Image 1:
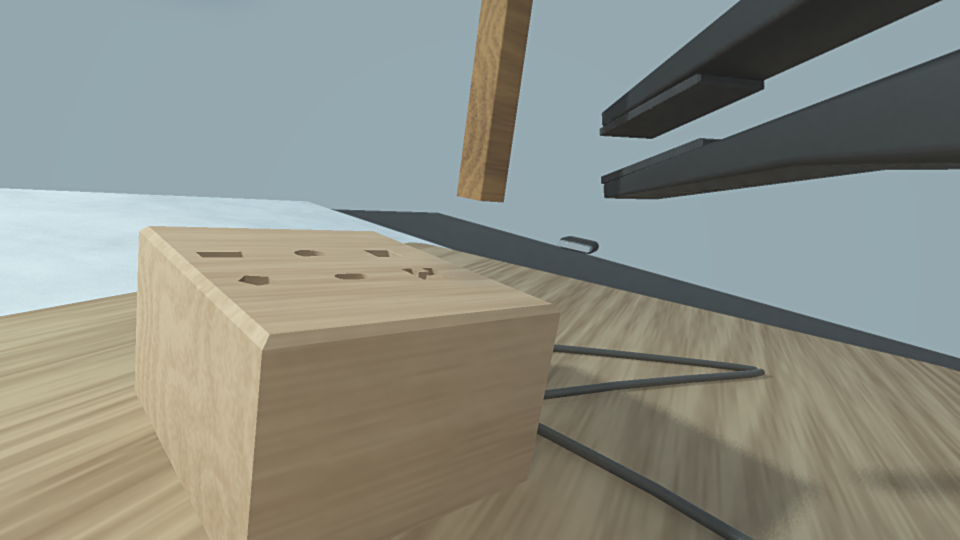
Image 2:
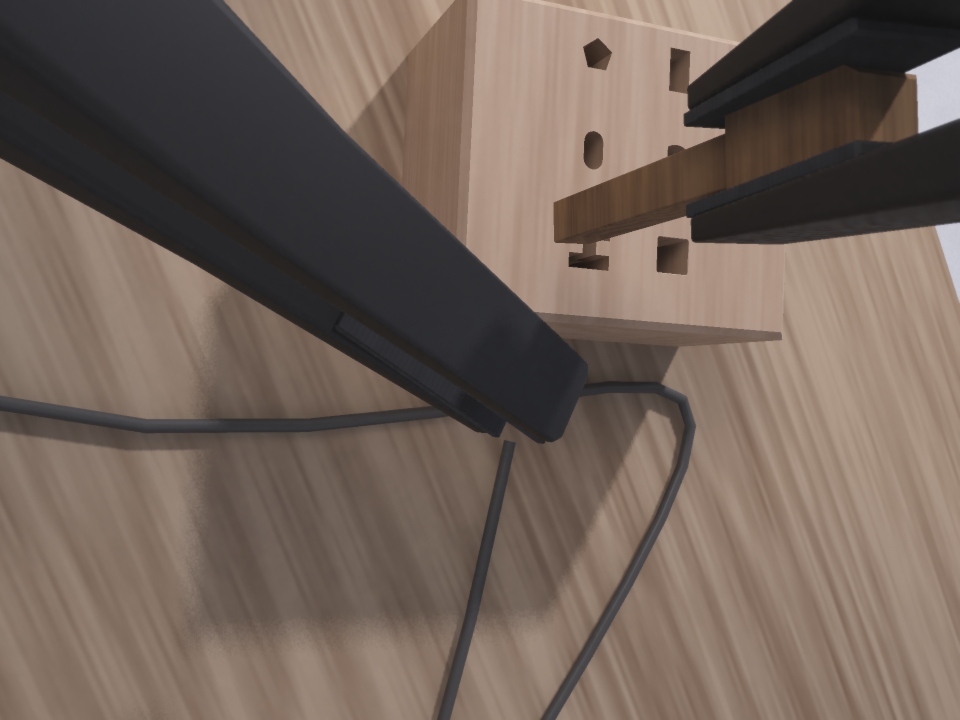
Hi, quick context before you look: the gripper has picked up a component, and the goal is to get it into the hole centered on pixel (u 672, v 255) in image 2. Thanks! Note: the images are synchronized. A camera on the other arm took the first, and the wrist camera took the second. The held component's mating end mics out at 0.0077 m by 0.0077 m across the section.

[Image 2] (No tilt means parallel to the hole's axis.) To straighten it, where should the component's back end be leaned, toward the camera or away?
It should be leaned toward the camera.
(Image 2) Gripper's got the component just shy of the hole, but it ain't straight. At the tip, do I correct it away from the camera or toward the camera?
Away
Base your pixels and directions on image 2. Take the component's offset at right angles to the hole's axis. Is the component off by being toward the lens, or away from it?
Toward the lens, 33.5 mm.
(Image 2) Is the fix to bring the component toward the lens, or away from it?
Away from the lens, 33.5 mm.
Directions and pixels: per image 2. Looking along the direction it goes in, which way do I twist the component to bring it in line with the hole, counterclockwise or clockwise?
Twist it 4° clockwise.
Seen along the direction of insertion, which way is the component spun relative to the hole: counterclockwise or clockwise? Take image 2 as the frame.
It's spun counterclockwise.
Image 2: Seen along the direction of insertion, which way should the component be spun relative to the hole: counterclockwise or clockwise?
It should be spun clockwise.
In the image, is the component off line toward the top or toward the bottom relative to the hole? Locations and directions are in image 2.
Toward the top
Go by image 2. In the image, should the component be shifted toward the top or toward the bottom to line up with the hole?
Toward the bottom
